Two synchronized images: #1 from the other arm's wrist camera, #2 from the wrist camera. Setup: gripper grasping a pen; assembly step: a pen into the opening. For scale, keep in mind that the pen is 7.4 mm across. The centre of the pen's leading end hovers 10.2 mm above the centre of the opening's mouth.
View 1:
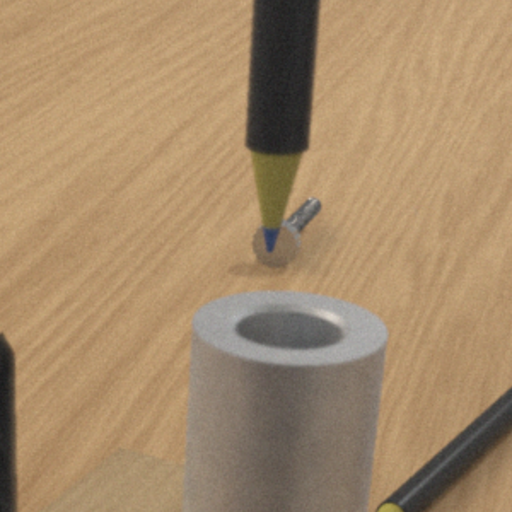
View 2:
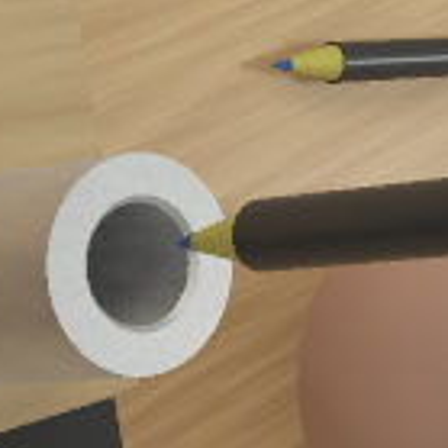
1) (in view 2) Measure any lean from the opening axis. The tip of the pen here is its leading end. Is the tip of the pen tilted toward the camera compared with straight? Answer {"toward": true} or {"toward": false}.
{"toward": false}

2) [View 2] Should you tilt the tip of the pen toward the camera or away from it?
toward

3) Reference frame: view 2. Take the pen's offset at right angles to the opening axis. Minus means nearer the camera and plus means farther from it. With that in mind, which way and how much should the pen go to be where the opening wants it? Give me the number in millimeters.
+3 mm

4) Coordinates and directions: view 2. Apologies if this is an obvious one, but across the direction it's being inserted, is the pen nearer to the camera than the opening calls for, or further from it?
nearer

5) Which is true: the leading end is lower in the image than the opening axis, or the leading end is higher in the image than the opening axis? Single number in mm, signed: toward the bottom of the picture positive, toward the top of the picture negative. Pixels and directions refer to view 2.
-2
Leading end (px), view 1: [269, 251]
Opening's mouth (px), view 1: [289, 325]
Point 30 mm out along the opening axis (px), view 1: [310, 82]
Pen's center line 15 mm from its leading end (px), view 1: [278, 128]
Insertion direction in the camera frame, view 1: [-0.01, 0.89, 0.45]
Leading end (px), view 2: [179, 243]
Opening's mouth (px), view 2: [143, 263]
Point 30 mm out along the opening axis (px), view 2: [338, 243]
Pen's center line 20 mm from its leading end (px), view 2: [308, 230]
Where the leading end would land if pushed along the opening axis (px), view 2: [116, 250]
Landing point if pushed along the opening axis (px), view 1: [263, 330]
